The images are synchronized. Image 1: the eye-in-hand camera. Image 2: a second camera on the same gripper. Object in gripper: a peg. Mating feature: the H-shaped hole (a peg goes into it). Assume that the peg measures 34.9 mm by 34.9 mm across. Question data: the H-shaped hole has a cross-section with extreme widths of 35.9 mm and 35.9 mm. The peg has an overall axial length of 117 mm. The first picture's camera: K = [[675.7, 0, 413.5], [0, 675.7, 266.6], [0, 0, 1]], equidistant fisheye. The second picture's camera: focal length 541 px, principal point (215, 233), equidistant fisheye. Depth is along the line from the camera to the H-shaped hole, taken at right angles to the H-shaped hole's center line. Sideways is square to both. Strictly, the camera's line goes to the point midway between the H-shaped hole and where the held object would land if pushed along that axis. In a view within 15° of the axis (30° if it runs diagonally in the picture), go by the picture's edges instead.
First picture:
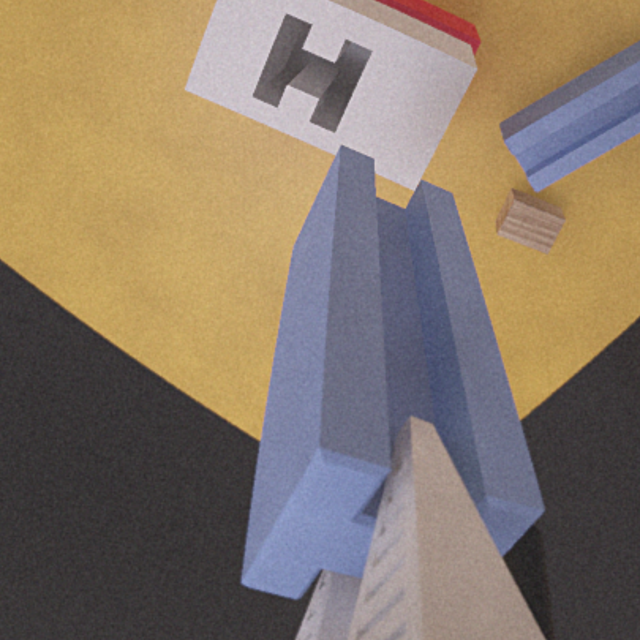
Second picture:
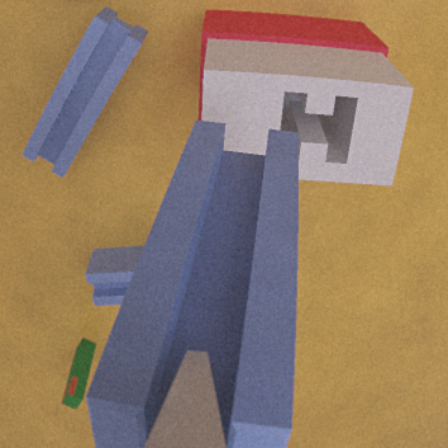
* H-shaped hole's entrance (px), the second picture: (316, 128)
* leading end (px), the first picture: (371, 218)

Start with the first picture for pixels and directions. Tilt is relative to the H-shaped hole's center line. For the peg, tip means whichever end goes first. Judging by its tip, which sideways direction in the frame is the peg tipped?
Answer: Left
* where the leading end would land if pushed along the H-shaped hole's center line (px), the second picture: (238, 97)
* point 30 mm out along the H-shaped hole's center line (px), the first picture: (294, 90)
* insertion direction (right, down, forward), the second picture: [0.02, -0.57, 0.82]
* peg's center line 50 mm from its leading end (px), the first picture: (374, 313)
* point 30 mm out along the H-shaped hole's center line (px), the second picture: (326, 156)
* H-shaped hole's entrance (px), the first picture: (310, 73)

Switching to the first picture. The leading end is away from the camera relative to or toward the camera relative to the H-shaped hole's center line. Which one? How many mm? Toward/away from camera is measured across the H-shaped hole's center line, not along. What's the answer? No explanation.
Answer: away, 11.1 mm

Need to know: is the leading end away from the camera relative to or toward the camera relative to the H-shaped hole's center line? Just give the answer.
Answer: away
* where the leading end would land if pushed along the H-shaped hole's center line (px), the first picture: (389, 145)
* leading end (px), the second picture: (242, 169)
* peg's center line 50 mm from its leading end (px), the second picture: (226, 255)
